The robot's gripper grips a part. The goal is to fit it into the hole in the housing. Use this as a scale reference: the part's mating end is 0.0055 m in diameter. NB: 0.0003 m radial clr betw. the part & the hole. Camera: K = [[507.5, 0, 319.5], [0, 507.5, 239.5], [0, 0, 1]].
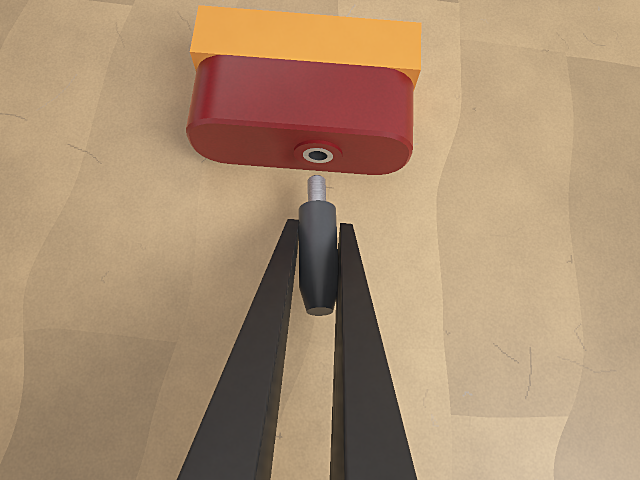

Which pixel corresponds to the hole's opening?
(317, 155)

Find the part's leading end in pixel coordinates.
(316, 178)

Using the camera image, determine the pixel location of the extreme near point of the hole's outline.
(318, 150)

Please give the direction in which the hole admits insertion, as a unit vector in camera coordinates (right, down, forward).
[0.07, -0.94, 0.33]

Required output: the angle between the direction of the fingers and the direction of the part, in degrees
30

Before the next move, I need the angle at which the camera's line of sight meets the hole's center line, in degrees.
62

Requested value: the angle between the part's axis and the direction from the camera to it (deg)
57

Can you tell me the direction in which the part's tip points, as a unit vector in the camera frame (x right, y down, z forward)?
[-0.02, -0.90, 0.44]

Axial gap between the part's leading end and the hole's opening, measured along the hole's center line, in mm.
7.9 mm

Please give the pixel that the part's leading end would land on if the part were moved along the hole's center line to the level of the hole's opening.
(318, 155)

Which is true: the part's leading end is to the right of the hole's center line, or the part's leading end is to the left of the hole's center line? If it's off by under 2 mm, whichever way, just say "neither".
neither

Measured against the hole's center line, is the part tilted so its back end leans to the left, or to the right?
Right

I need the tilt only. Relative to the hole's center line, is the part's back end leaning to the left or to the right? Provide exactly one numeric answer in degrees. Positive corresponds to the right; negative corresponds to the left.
+5

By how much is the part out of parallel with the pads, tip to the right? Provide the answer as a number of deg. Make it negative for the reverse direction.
-5

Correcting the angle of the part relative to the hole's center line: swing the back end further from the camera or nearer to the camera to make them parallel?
Further
